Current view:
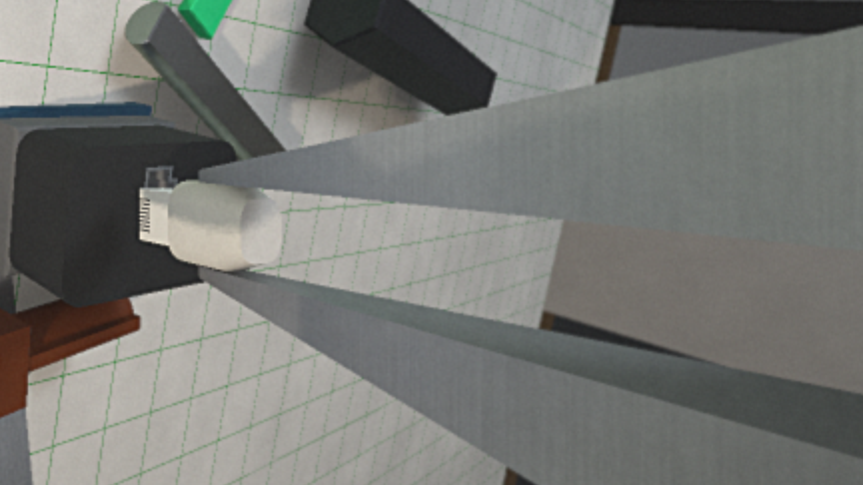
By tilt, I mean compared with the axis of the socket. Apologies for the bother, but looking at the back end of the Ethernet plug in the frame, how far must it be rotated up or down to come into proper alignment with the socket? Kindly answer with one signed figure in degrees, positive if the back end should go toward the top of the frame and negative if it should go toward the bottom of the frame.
-8°

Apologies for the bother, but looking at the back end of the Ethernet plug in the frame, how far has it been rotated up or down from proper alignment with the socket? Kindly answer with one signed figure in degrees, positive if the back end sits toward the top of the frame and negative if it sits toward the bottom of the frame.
+8°

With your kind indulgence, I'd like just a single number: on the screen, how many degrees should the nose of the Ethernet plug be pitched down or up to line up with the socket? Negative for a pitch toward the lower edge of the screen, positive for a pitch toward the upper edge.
+8°

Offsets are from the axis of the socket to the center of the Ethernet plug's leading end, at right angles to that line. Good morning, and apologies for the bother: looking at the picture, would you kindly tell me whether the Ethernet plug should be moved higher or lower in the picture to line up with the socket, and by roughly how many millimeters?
Higher, by 5 mm

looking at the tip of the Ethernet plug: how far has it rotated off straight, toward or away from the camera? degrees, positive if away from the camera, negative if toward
+9°

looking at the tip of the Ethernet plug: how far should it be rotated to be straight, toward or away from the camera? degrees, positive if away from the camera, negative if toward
-9°

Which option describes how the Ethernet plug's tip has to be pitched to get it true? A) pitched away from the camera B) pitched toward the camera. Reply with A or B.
B

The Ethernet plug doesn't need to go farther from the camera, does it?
Yes, it does.
